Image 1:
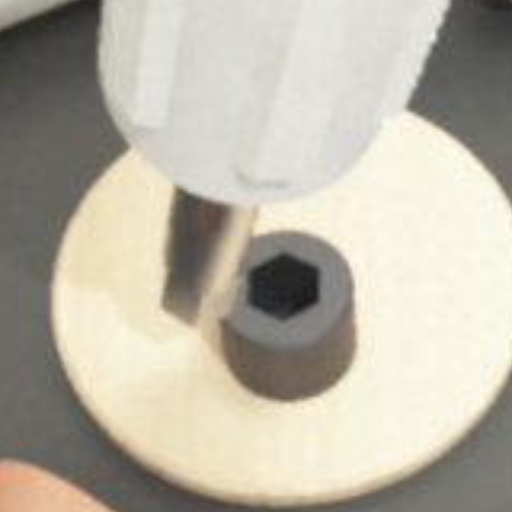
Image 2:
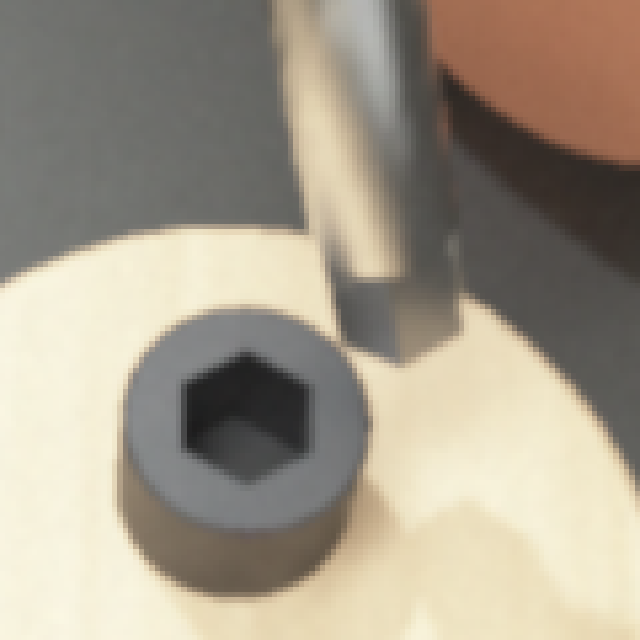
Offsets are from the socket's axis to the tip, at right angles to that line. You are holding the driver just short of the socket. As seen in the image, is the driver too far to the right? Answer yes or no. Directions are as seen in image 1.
No

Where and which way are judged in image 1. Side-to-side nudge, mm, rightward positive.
10 mm

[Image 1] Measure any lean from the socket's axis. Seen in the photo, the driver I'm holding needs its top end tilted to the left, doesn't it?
Yes

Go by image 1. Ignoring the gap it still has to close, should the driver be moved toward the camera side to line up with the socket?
No

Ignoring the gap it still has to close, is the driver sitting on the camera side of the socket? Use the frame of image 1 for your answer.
Yes

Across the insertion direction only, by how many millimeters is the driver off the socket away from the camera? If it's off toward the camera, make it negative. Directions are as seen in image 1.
-3 mm

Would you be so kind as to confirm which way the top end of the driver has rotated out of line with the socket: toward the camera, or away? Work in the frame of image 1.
Toward

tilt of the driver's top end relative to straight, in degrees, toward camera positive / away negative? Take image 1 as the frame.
+12°

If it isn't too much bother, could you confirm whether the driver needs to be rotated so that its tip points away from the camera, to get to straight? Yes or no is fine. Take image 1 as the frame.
No
